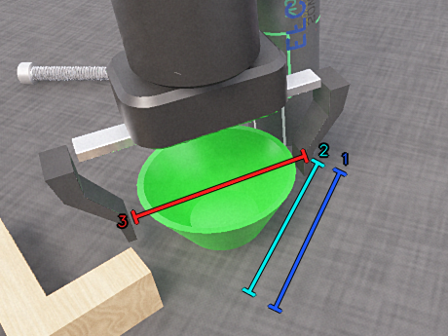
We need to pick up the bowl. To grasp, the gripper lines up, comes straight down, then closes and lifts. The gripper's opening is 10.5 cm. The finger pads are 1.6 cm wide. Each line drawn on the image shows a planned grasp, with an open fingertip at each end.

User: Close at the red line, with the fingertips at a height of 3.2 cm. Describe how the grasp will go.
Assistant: It's held firmly, and lifts cleanly.
